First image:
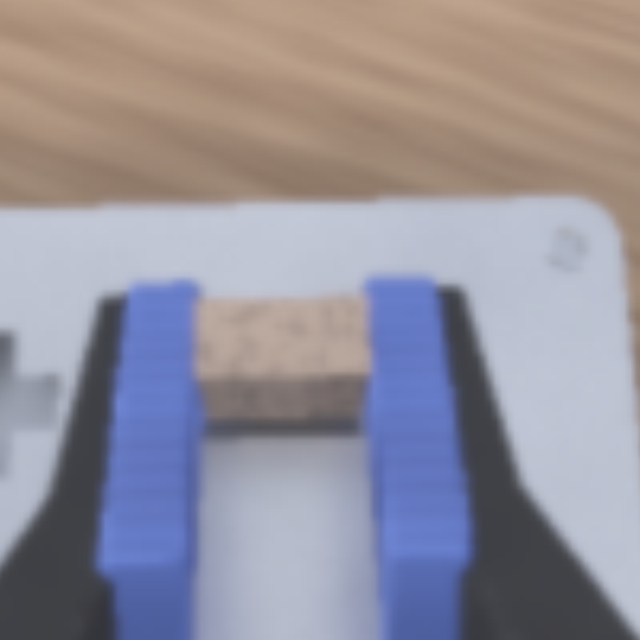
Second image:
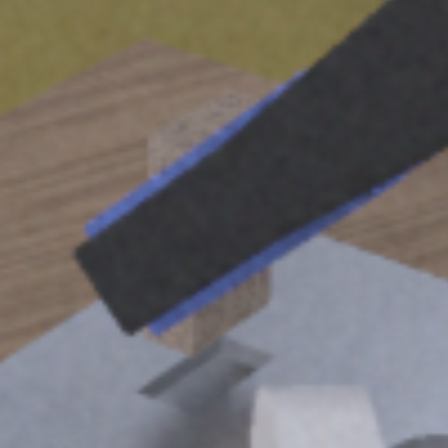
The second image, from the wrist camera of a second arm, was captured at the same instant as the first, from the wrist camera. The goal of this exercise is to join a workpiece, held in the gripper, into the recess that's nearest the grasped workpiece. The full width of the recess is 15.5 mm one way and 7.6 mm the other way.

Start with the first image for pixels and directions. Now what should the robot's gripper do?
It's lined up and straight, so slide it straight in.
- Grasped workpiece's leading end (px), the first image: [283, 381]
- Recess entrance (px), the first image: [281, 396]
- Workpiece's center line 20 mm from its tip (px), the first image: [283, 344]
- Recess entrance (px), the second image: [207, 374]
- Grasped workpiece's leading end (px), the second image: [206, 320]
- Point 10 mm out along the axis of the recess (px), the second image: [210, 293]
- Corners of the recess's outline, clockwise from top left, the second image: [135, 391], [219, 334], [276, 356], [193, 415]
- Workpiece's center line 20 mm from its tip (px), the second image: [213, 154]
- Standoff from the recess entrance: 6.5 mm
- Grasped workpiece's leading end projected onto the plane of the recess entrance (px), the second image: [204, 372]
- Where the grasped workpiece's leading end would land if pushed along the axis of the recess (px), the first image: [283, 392]
